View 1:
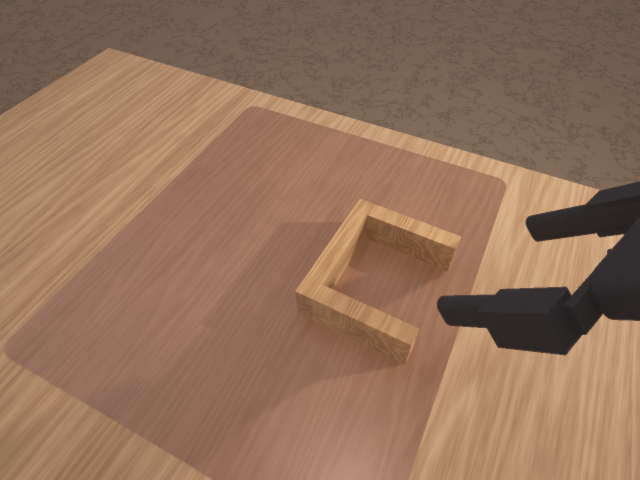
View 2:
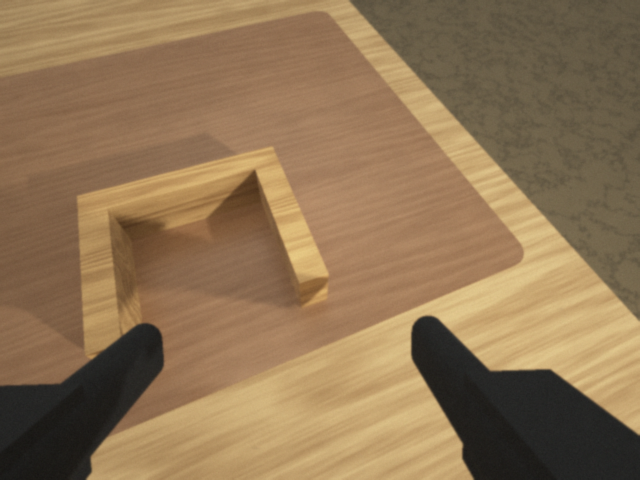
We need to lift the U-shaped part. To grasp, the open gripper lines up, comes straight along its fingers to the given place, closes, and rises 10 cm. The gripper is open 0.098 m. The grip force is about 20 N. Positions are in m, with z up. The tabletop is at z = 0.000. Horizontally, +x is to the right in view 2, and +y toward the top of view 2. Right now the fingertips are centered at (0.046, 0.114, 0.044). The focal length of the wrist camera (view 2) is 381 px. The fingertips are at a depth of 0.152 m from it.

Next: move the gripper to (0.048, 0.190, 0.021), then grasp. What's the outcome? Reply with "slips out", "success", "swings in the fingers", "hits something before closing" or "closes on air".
success

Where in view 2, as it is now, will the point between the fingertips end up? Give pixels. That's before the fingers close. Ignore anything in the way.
(301, 222)
